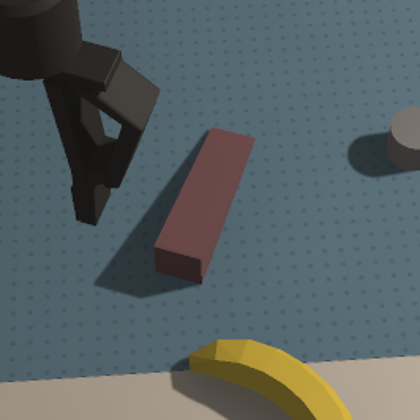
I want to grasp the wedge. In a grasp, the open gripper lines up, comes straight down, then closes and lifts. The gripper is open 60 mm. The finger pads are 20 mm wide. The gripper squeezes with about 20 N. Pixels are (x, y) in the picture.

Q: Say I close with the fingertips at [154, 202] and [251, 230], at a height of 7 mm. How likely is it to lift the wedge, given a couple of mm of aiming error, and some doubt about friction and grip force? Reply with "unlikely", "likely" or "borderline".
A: likely
